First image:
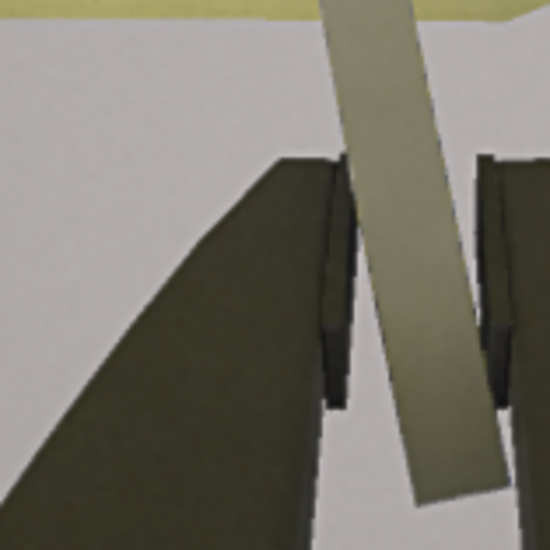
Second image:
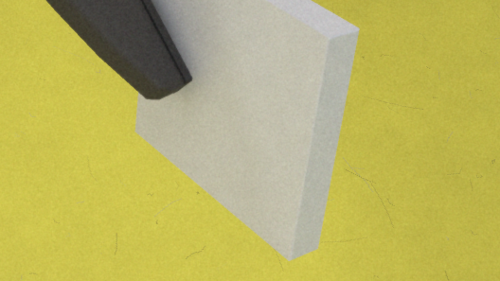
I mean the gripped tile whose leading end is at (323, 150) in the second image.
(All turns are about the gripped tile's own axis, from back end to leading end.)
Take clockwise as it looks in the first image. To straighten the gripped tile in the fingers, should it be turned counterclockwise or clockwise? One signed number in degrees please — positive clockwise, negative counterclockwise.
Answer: 11.3
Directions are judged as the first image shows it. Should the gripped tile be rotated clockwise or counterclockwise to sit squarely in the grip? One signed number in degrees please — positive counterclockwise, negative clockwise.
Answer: -11.3
